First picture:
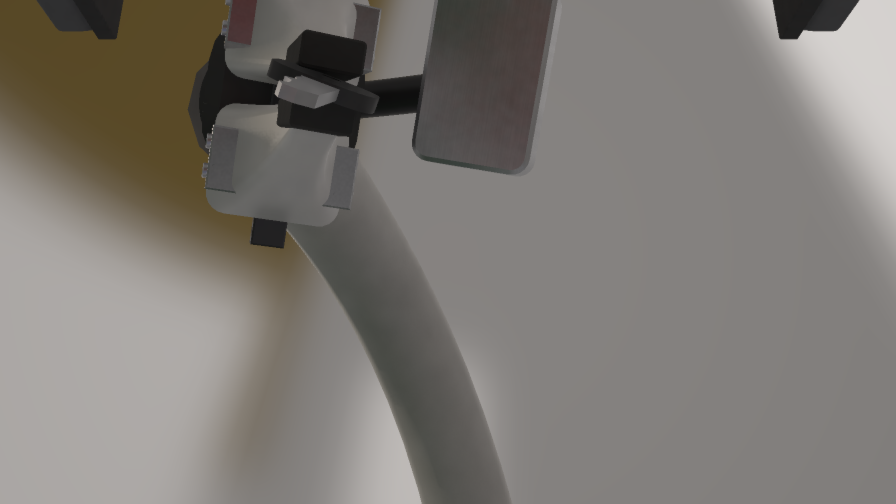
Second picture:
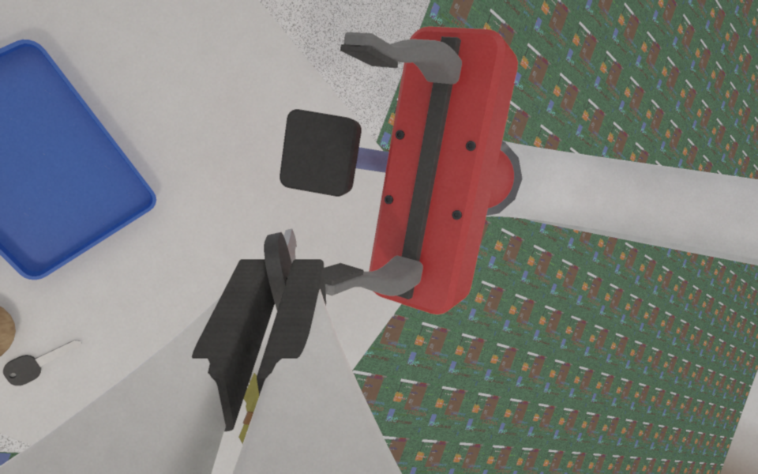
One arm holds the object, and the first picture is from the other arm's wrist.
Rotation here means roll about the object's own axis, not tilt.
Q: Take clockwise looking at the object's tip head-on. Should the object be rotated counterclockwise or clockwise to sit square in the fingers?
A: Counterclockwise

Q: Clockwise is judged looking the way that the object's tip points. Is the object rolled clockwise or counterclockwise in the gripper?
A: Counterclockwise

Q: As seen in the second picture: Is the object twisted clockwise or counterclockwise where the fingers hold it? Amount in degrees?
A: Counterclockwise, 11 degrees
